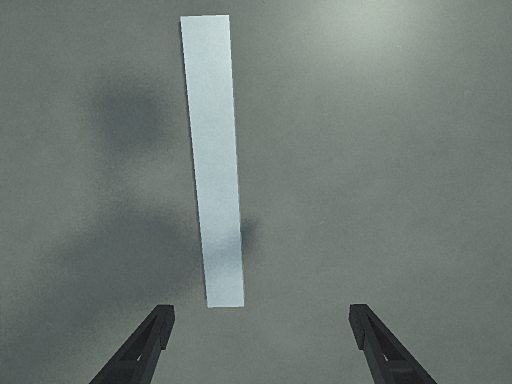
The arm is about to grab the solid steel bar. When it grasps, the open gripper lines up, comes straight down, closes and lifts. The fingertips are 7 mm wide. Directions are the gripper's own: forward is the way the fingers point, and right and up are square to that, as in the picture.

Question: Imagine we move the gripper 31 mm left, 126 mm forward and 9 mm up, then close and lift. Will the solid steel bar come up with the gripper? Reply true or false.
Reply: true
